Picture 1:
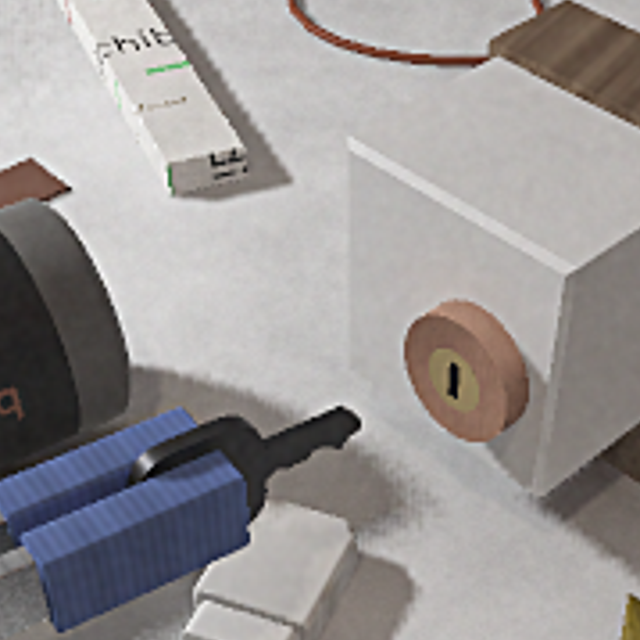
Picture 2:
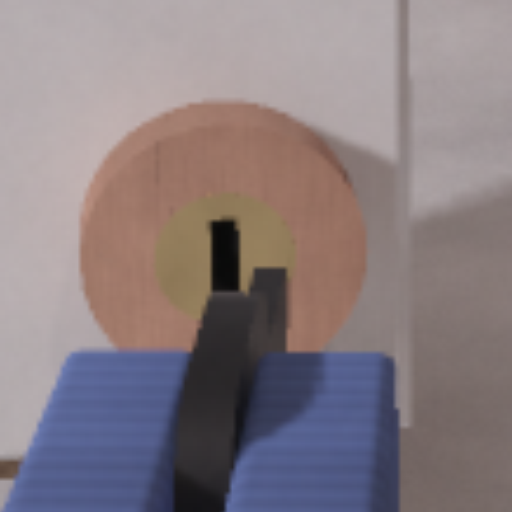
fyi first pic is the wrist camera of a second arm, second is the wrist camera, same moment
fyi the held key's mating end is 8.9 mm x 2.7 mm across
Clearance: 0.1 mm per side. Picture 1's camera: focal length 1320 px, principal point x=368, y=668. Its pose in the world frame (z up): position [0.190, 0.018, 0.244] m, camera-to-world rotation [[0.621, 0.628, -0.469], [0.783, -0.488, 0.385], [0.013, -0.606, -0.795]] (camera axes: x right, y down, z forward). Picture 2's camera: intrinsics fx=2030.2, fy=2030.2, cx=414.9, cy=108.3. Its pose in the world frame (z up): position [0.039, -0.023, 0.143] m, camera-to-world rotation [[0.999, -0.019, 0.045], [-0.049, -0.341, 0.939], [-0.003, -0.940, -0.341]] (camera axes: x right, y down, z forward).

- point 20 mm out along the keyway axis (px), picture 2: x=240, y=344
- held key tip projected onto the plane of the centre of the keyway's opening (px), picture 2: x=245, y=169
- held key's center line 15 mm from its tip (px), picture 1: x=293, y=449
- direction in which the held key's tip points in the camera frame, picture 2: [0.02, -0.33, 0.94]
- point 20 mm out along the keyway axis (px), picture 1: x=388, y=424

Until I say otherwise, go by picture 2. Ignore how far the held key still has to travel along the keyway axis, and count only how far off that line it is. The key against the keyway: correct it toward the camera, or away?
away

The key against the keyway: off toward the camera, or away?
toward the camera
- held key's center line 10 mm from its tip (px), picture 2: x=263, y=349
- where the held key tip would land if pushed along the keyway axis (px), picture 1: x=465, y=348

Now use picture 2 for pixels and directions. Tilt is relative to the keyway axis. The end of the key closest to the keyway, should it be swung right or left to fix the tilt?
It should be swung left.

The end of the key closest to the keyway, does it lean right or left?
It leans right.

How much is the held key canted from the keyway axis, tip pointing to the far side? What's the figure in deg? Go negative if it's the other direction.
2
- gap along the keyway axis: 32 mm
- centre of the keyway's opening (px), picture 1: x=453, y=380
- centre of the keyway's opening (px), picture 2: x=225, y=259
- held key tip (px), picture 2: x=274, y=299
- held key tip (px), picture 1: x=357, y=420

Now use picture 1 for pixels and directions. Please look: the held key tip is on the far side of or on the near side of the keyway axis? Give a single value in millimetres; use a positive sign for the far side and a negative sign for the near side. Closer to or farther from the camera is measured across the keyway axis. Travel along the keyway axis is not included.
-9

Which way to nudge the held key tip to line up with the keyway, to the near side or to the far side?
far side
